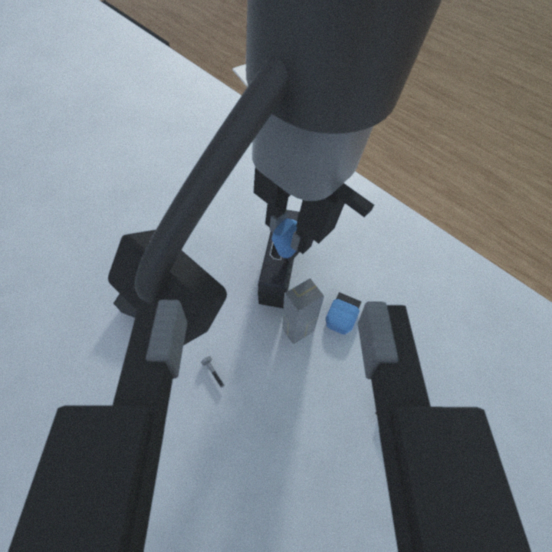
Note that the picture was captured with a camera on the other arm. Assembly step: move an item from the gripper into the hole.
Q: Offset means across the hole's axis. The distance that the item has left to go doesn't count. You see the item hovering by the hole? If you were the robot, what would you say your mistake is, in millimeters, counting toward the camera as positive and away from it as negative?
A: +6.9 mm
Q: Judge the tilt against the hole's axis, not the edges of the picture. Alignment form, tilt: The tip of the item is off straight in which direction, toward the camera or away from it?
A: The tip is off straight by 4.5° toward the camera.
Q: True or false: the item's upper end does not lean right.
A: true
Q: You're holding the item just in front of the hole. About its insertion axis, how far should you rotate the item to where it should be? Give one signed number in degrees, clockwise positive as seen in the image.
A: -31.3°
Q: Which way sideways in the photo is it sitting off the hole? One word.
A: right
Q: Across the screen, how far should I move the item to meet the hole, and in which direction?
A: 14.7 mm to the left
